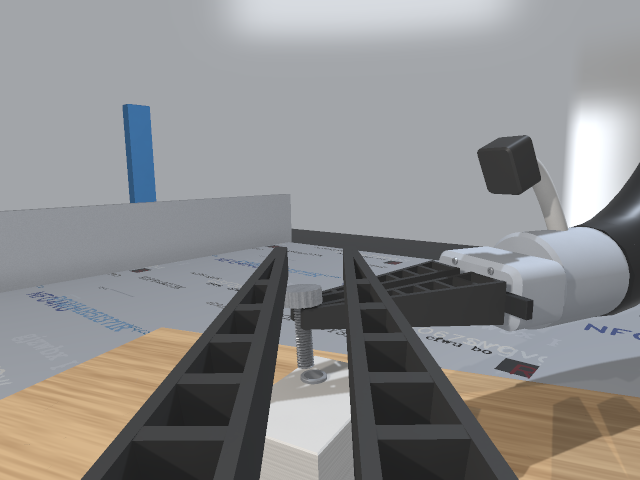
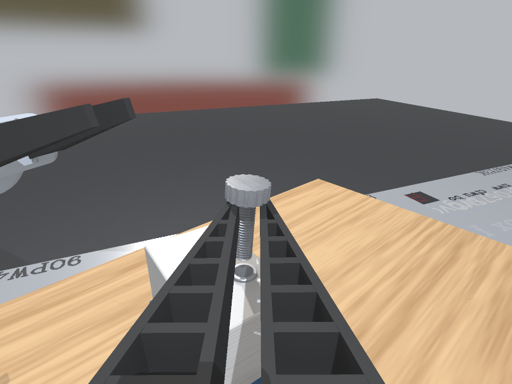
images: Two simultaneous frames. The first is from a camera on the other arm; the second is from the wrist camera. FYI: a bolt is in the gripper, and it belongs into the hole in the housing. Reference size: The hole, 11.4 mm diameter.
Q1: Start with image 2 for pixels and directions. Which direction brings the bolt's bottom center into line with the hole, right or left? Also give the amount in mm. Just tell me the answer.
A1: 0 mm

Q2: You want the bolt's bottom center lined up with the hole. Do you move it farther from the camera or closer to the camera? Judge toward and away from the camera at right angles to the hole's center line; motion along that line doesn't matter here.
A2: Closer

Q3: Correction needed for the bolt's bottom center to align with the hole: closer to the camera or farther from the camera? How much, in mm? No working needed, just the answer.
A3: Closer, 5 mm

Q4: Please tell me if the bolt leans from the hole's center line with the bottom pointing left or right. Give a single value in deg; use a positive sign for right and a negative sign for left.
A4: -3.8

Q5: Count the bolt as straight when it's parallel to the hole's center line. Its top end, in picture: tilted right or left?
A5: right
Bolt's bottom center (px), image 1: (305, 365)
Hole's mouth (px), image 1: (313, 374)
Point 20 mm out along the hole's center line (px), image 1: (313, 342)
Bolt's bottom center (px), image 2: (243, 256)
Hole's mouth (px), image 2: (243, 270)
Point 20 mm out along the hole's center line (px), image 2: (243, 241)
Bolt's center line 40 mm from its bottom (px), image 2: (247, 192)
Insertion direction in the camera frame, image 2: [-0.01, 0.91, 0.41]
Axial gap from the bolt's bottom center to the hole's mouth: 7 mm
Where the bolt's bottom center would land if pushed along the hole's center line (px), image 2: (243, 265)
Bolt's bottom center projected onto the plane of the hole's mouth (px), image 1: (306, 376)

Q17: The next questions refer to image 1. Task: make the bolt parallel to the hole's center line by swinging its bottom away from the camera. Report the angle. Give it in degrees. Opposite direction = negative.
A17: +3.0

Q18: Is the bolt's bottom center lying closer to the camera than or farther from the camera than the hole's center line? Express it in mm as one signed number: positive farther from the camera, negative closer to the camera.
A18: -2

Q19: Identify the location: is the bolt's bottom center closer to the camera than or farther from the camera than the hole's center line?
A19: Closer

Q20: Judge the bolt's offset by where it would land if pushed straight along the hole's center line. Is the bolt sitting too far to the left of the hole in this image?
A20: Yes

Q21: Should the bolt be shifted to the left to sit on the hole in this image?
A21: No
